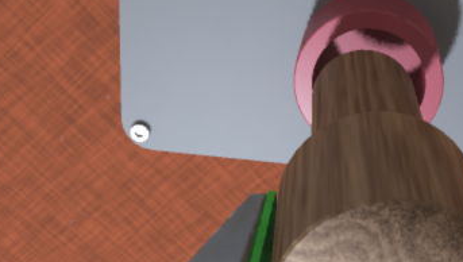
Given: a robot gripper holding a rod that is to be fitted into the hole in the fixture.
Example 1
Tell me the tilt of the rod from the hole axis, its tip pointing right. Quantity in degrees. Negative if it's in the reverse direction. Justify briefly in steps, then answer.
Tip at (363, 97)
50 mm back along its center line: (375, 189)
If it were straight, that would be at (360, 187)
The difference has a component of 15.2 px right
At about 5.27 px/mm, that's 15.2 / 5.27 = 2.9 mm
Its tail end leans asin(2.9 / 50) = 3° that way, so its tip points left
So: -3
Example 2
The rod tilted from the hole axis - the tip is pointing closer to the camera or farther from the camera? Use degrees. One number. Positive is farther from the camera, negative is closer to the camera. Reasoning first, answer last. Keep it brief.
If it were straight, the rod would be seen about 20° from end-on
It's seen about 21° from end-on
Its tail end leans 21 - 20 = 1° farther from the camera, so its tip points closer to the camera
So: -1
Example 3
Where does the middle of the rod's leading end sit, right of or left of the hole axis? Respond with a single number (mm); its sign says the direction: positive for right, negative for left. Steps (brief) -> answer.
Tip at (363, 97), hole at (368, 84)
Gap along the axis ≈ 9.3 mm
Pushed straight in, it lands at (363, 85)
Its miss has a component of 5.2 px left
Scale that way ≈ 3.97 px/mm
Offset = 5.2 / 3.97 = 1.3 mm
So: -1.3
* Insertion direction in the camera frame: [-0.01, -0.44, 0.90]
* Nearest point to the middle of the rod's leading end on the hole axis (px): (368, 97)
